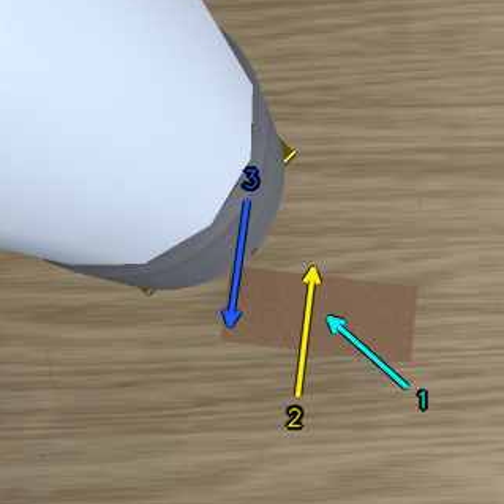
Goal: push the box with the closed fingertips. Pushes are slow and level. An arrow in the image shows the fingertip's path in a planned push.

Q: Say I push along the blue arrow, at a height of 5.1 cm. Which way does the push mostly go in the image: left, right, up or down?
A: down

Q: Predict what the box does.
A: It slides, and turns counterclockwise by about 30° (seen from above).
